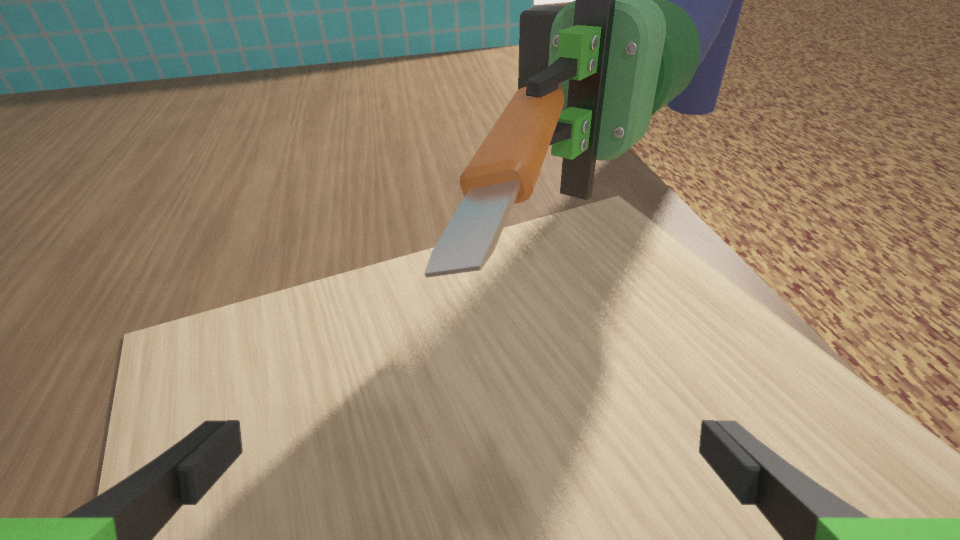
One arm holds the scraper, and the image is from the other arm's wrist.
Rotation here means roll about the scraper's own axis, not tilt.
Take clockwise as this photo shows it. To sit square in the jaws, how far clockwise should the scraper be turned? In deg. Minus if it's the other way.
17
